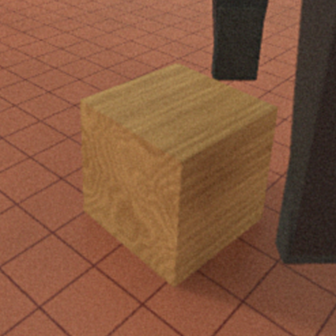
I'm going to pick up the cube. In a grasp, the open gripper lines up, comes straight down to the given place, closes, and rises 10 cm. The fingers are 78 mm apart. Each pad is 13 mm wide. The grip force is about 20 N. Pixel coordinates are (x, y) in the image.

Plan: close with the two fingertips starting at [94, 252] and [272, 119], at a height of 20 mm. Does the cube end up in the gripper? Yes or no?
Yes
